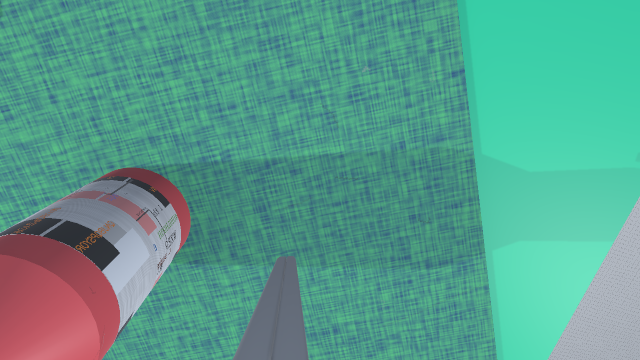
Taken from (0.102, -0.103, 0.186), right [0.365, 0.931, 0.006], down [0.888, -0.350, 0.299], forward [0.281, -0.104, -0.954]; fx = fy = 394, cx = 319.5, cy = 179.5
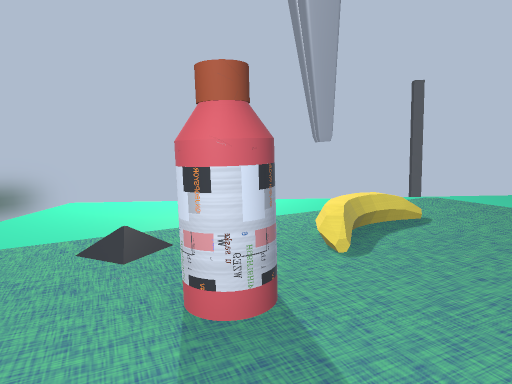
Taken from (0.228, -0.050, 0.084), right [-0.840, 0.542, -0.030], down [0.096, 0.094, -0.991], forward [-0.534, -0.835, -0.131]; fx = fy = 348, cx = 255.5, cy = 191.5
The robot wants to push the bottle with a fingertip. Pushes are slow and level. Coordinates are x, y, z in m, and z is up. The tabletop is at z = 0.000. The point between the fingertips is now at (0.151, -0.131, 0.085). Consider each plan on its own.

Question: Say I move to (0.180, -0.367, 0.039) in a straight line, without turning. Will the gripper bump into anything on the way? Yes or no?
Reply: Yes

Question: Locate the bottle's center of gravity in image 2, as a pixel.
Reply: (227, 204)

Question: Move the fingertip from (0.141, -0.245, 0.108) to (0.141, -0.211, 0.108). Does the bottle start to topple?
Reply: Yes

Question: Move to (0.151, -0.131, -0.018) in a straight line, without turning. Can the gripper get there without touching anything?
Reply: No.

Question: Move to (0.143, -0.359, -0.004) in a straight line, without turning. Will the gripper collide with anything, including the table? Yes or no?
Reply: Yes
